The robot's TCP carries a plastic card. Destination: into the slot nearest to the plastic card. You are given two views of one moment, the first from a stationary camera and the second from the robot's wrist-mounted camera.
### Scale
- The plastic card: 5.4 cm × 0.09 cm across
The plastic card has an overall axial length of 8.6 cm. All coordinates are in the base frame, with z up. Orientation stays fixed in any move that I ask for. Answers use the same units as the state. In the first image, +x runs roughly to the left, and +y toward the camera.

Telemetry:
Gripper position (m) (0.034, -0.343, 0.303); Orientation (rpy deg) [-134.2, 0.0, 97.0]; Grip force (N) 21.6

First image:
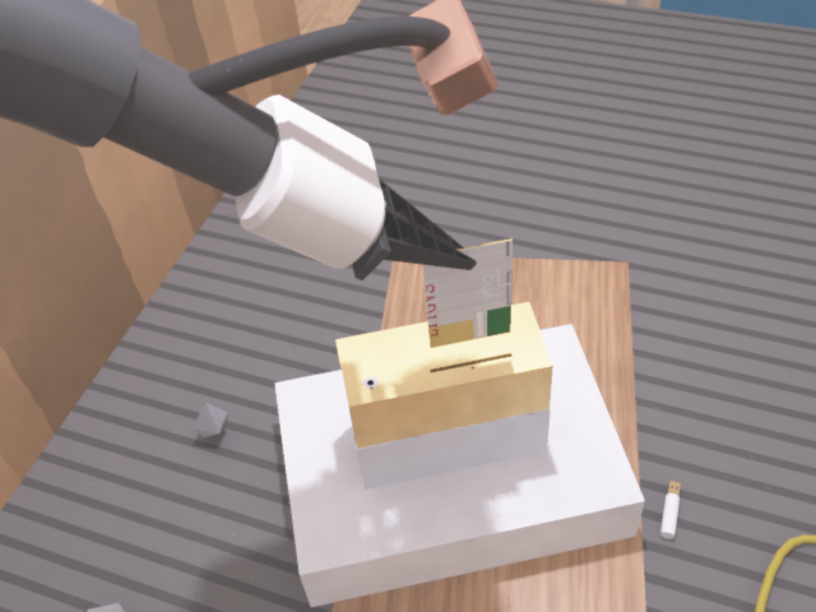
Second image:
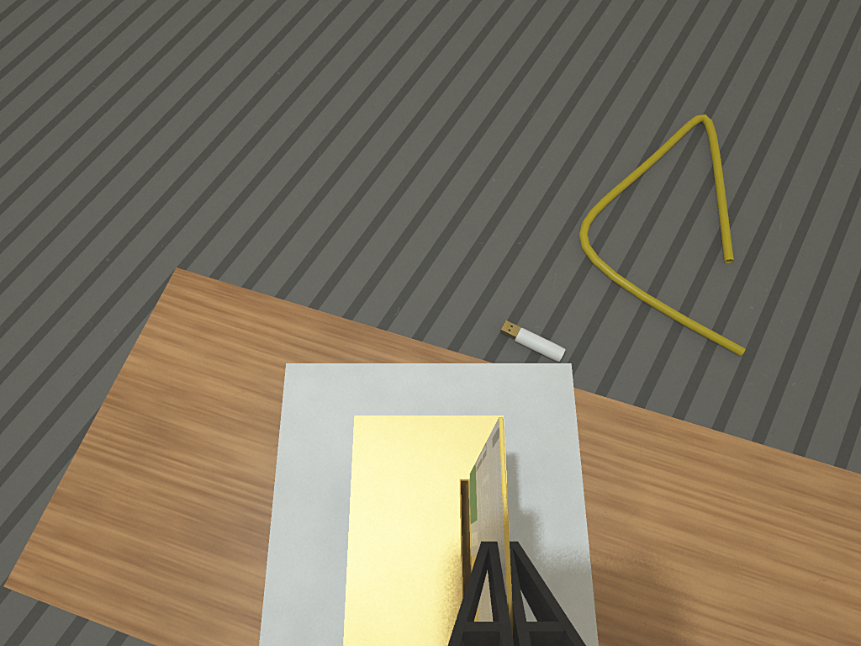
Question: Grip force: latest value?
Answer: 21.6 N
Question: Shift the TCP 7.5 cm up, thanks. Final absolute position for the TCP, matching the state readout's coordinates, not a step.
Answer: (0.034, -0.343, 0.378)
